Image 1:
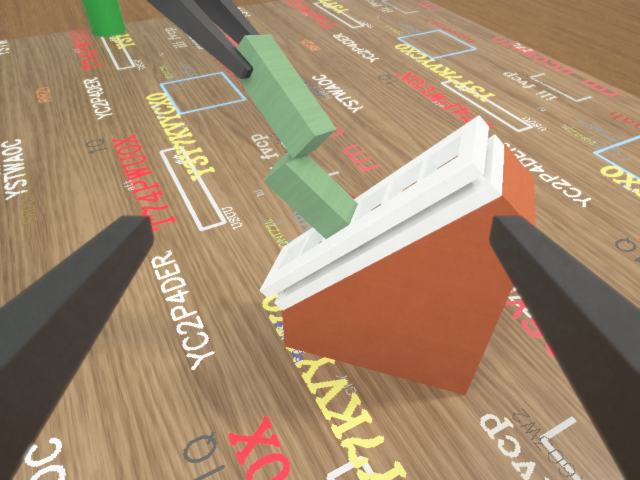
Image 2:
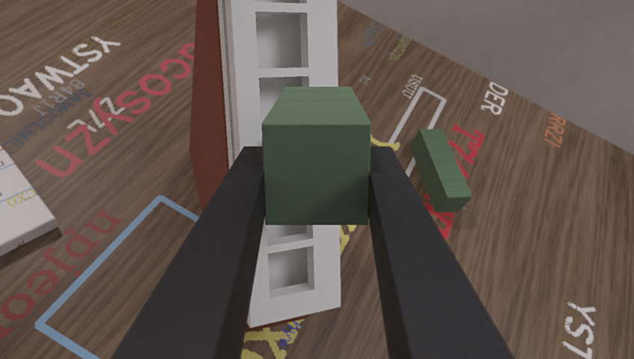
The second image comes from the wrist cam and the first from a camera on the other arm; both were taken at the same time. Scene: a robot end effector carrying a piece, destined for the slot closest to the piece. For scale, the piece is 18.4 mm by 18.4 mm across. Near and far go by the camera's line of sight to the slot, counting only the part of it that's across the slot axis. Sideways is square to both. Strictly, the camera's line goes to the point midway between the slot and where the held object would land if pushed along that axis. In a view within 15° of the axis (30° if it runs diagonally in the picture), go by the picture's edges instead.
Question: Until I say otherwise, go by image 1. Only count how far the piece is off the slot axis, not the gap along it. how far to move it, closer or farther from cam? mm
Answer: closer, 4.1 mm

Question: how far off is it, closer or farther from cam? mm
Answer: farther, 4.1 mm

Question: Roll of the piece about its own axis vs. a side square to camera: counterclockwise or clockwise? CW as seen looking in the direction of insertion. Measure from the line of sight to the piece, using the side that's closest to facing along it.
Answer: clockwise

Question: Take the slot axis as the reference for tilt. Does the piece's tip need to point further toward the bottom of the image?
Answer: No

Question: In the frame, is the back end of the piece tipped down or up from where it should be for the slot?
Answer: up

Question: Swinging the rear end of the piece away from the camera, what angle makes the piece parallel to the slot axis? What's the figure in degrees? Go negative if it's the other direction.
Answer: -21

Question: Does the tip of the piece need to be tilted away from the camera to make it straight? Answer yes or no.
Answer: yes

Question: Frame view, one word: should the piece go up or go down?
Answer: down

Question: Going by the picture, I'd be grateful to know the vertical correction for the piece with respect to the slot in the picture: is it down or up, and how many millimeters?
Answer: Down, 0.8 mm
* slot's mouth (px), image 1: [371, 202]
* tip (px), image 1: [315, 143]
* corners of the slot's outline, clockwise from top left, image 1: [362, 200], [388, 182], [381, 205], [353, 222]
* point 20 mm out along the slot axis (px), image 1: [344, 175]
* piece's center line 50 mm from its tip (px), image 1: [257, 61]
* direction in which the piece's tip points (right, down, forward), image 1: [0.57, 0.82, -0.02]
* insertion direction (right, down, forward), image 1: [0.70, 0.64, 0.31]
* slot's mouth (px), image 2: [285, 103]
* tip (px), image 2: [318, 119]
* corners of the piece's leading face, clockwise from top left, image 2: [285, 86], [350, 86], [349, 150], [287, 150]
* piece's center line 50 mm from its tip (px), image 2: [316, 164]
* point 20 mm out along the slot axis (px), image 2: [305, 107]
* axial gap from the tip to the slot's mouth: 40.6 mm
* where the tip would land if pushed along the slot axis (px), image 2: [275, 108]
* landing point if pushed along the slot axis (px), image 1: [370, 199]
